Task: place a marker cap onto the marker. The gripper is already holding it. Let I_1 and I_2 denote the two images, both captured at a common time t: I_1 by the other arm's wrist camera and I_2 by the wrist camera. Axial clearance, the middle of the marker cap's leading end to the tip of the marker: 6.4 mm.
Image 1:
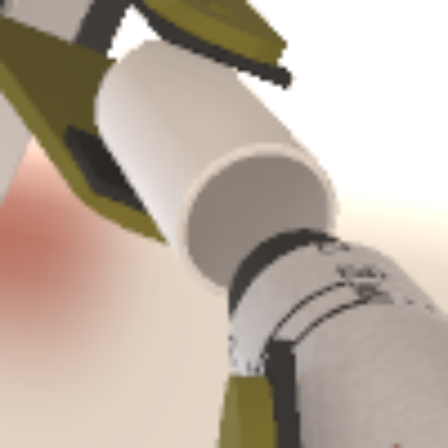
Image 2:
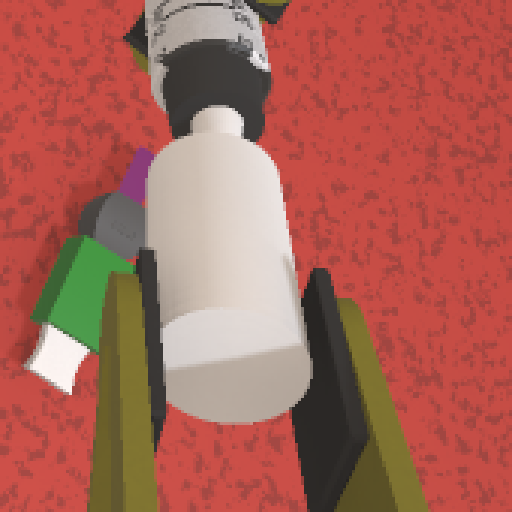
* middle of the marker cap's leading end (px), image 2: (212,182)
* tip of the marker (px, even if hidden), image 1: (280,274)
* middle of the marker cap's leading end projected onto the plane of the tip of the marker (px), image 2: (207,144)
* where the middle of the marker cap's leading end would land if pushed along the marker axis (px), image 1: (278,250)
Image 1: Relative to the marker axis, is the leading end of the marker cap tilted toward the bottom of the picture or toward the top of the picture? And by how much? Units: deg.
down, 7 degrees
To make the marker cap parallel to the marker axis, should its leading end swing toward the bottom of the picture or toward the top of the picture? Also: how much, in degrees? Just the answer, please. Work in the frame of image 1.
up, 7 degrees
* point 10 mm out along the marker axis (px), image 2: (230,213)
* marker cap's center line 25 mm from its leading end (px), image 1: (175,115)
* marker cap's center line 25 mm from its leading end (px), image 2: (225,341)
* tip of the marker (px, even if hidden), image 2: (221,152)
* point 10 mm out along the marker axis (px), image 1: (249,232)
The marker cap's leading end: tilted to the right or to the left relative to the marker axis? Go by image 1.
right
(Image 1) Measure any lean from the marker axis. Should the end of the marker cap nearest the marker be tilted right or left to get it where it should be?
left
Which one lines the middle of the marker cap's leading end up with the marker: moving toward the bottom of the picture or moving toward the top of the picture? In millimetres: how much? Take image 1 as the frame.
down, 2.3 mm
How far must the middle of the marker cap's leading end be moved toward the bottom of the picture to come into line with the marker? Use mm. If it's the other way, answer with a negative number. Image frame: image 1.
2.3
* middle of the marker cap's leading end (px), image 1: (258,223)
